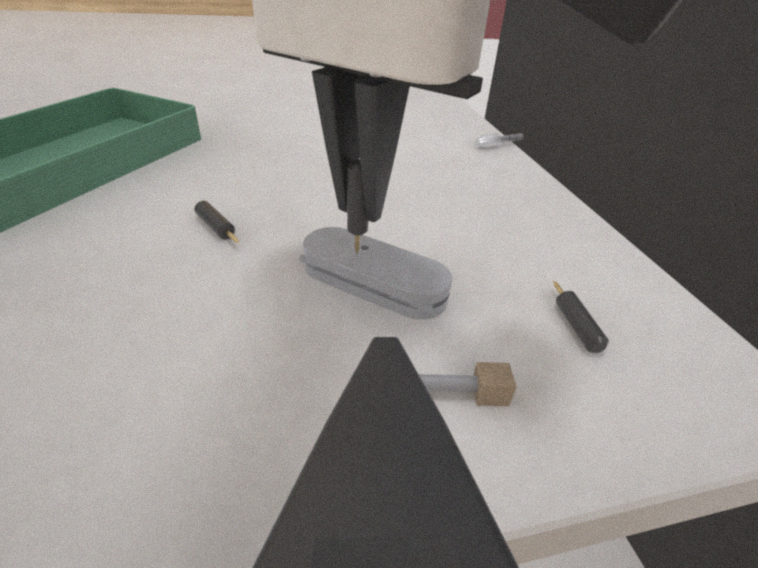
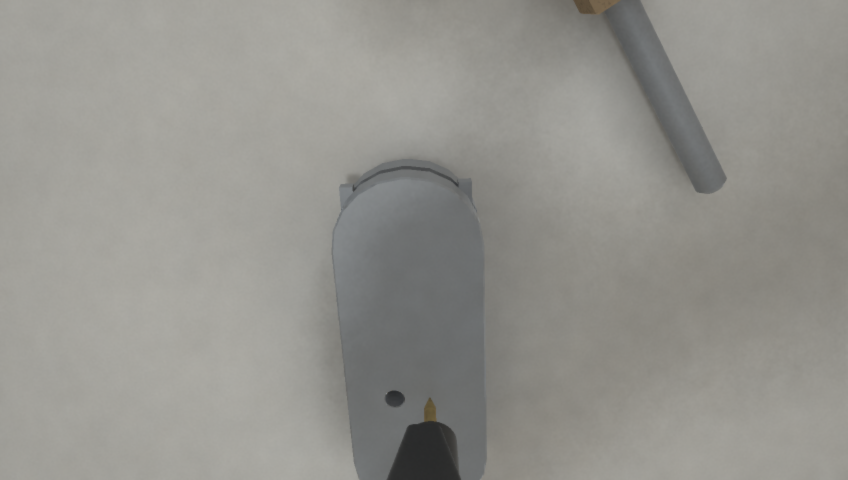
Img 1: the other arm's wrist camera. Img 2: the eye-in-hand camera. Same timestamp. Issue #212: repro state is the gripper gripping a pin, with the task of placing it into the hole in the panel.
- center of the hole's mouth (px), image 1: x=364, y=247
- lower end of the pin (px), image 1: x=356, y=254
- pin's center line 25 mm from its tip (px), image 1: x=357, y=214
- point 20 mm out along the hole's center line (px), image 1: x=366, y=216
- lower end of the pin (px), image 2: x=429, y=398
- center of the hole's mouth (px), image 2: x=394, y=399
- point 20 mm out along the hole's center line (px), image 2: x=390, y=455
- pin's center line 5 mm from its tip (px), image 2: x=430, y=410
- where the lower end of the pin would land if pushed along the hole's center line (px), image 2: x=429, y=397
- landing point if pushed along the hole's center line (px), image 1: x=356, y=254
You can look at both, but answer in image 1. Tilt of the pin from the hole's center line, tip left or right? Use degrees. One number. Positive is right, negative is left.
0
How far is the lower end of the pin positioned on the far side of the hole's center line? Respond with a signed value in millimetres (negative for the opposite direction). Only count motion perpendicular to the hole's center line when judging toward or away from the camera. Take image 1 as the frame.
-7
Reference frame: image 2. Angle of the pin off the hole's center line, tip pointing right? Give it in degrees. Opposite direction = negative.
0
